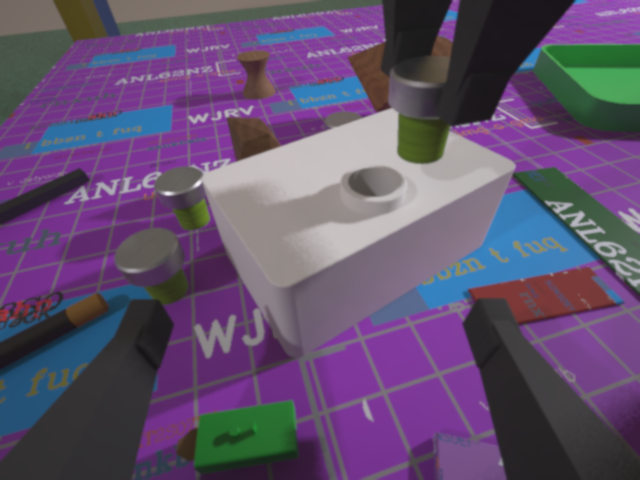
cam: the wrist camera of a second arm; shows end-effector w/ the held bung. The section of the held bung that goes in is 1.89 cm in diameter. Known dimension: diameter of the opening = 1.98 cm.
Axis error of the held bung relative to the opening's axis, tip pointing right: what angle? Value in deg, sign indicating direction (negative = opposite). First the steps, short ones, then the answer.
Tip at x=420, y=151
30 mm back along its center line: x=431, y=70
If it were straight, that would be at x=435, y=70
The difference has a component of 4.0 px left
At about 3.2 px/mm, that's 4.0 / 3.2 = 1.2 mm
Its top leans asin(1.2 / 30) = 2° that way, so its tip points right
=> 2
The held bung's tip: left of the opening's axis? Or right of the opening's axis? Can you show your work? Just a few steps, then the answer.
Tip at x=420, y=151, opening at x=373, y=181
Gap along the axis ≈ 7.8 mm
Pushed straight in, it lands at x=416, y=169
Its miss has a component of 41.2 px right
Scale that way ≈ 2.57 px/mm
Offset = 41.2 / 2.57 = 16.0 mm
=> right
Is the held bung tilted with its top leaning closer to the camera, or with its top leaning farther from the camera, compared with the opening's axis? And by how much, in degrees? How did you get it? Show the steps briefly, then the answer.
Tip at x=420, y=151
30 mm back along its center line: x=431, y=70
If it were straight, that would be at x=435, y=70
The difference has a component of 0.6 px closer to the camera
At about 1.05 px/mm, that's 0.6 / 1.05 = 0.6 mm
Its top leans asin(0.6 / 30) = 1° that way, so its tip points farther from the camera
=> 1° closer
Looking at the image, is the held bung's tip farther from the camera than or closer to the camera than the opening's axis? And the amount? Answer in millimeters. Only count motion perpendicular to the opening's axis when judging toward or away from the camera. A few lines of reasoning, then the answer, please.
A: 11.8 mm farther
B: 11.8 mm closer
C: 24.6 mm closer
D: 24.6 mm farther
Tip at x=420, y=151, opening at x=373, y=181
Gap along the axis ≈ 7.8 mm
Pushed straight in, it lands at x=416, y=169
Its miss has a component of 16.8 px farther from the camera
Scale that way ≈ 1.42 px/mm
Offset = 16.8 / 1.42 = 11.8 mm
=> A
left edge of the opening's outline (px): x=348, y=178
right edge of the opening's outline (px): x=399, y=184
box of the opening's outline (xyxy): [347, 167, 399, 197]
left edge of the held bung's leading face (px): x=397, y=150
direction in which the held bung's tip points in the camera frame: [0.09, 0.71, 0.70]
